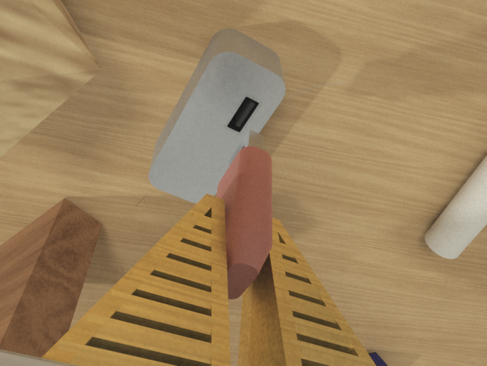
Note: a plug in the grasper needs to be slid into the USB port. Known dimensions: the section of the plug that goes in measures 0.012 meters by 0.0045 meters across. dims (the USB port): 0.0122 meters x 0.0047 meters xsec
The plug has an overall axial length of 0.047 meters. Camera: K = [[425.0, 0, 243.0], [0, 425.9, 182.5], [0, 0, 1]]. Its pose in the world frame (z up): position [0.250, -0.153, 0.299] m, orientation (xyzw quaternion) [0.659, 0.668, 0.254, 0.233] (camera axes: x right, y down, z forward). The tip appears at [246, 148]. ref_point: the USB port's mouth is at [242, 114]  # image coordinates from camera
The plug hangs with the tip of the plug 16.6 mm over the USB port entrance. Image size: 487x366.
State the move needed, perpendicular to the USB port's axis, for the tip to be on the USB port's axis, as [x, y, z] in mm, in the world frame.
[-0.6, -0.6, 0.0]

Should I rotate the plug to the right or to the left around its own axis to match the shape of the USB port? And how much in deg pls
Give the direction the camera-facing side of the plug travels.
right, 2°

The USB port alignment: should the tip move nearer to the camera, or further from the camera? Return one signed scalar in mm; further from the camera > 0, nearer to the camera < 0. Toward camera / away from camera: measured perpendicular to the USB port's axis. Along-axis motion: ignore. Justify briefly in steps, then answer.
Tip at [246, 148], USB port at [242, 114]
Gap along the axis ≈ 16.6 mm
Pushed straight in, it lands at [244, 116]
Its miss has a component of 1.9 px further from the camera
Scale that way ≈ 2.8 px/mm
Offset = 1.9 / 2.8 = 0.7 mm
Answer: -0.7

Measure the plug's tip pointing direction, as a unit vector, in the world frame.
[0.04, 0.07, -1.00]

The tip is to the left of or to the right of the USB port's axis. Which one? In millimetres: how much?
right, 0.6 mm

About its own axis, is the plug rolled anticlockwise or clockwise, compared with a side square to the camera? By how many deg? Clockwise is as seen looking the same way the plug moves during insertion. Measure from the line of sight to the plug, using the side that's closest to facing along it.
clockwise, 24°

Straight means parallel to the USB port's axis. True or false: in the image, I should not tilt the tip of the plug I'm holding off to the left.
False

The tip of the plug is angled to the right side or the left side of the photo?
It is angled to the right side.

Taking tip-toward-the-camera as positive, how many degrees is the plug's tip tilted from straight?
-3 degrees

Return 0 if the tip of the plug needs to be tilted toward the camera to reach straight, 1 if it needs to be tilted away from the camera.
0

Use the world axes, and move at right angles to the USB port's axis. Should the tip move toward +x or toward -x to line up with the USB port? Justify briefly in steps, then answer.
Move to the right ≈ -0.6 mm, along [-0.06, 1.00, 0.00]
Move further from the camera ≈ -0.7 mm, along [1.00, 0.06, 0.00]
x: -0.6 × -0.06 + -0.7 × 1.0 = -0.7 mm
Answer: -x

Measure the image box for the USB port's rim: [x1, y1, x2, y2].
[226, 96, 259, 132]

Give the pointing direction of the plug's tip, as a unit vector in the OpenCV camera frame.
[0.05, -0.61, 0.79]
